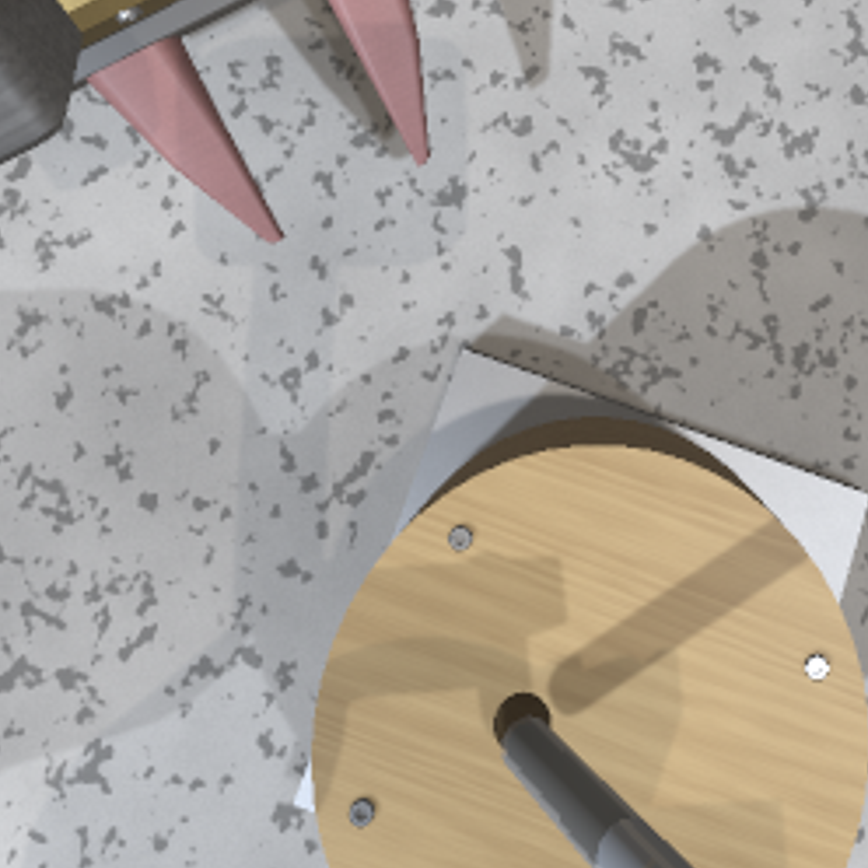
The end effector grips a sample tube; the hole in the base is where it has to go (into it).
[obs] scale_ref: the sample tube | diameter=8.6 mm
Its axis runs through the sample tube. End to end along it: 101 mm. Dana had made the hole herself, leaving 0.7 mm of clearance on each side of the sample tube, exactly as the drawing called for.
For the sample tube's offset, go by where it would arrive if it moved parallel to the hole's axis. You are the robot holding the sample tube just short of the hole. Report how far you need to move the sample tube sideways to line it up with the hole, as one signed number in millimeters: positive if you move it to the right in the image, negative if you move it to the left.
-1.0 mm
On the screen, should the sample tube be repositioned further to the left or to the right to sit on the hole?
It should be repositioned further to the left.
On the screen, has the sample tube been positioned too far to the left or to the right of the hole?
It has been positioned too far to the right.
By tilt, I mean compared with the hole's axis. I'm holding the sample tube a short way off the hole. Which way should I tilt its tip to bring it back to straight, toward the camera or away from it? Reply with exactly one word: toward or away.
toward
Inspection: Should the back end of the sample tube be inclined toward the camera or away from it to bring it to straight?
The back end should be inclined 3.5° away from the camera.
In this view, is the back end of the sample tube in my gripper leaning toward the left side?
No
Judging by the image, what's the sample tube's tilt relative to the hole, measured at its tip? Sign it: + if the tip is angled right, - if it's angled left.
-17.7°
